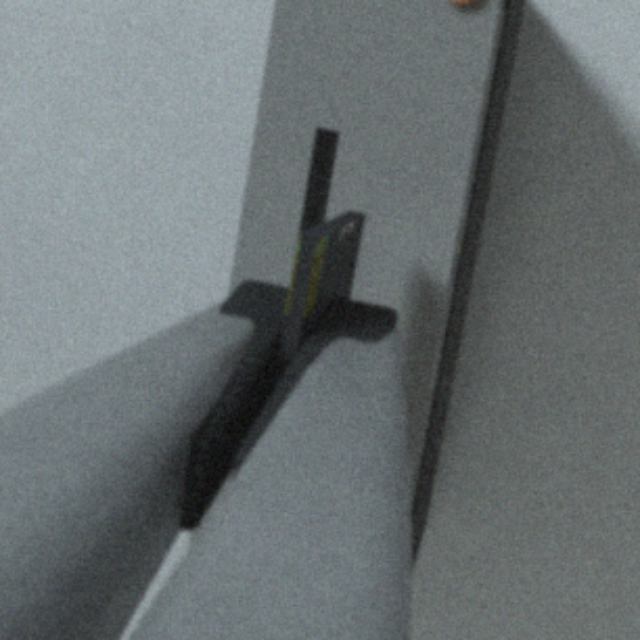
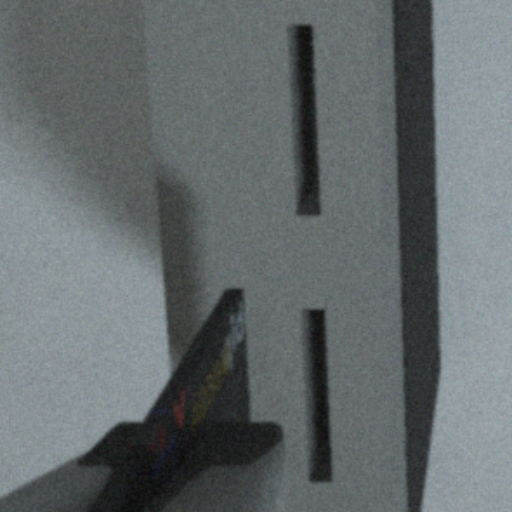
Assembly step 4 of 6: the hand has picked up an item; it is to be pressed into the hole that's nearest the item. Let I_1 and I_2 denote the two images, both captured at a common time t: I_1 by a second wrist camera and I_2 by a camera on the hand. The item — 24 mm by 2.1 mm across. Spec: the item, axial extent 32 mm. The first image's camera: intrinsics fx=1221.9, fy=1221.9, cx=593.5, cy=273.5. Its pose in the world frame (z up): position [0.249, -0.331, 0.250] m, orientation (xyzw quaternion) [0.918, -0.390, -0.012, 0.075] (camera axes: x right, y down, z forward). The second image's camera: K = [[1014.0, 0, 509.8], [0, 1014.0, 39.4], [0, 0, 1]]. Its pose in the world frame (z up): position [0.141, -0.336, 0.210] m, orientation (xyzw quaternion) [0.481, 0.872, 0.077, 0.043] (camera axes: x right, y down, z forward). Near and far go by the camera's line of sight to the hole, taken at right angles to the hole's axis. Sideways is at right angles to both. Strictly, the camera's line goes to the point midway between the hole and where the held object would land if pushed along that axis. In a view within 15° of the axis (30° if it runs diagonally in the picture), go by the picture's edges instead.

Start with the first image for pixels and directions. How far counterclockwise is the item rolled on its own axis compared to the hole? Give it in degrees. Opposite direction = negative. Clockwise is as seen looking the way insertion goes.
-1
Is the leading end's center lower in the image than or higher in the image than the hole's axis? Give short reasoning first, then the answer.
Leading end at (341, 303), hole at (312, 221)
Gap along the axis ≈ 10.3 mm
Pushed straight in, it lands at (353, 290)
Its miss has a component of 69.8 px down in the image
Scale that way ≈ 7.33 px/mm
Offset = 69.8 / 7.33 = 9.5 mm
So: lower
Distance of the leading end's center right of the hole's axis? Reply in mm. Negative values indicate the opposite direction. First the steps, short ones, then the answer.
Leading end at (341, 303), hole at (312, 221)
Gap along the axis ≈ 10.3 mm
Pushed straight in, it lands at (353, 290)
Its miss has a component of 39.1 px right
Scale that way ≈ 7.44 px/mm
Offset = 39.1 / 7.44 = 5.3 mm
So: 5.3
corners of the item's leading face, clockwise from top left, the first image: (349, 210), (366, 213), (332, 395), (316, 392)
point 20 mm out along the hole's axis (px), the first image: (280, 239)
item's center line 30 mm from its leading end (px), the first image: (292, 348)
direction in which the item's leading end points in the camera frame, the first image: [-0.04, -0.13, 0.99]
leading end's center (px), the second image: (240, 378)
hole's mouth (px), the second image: (316, 396)
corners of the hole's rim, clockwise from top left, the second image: (300, 308), (325, 308), (332, 482), (309, 482)
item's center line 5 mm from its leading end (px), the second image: (229, 401)
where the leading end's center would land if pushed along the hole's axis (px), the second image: (261, 339)
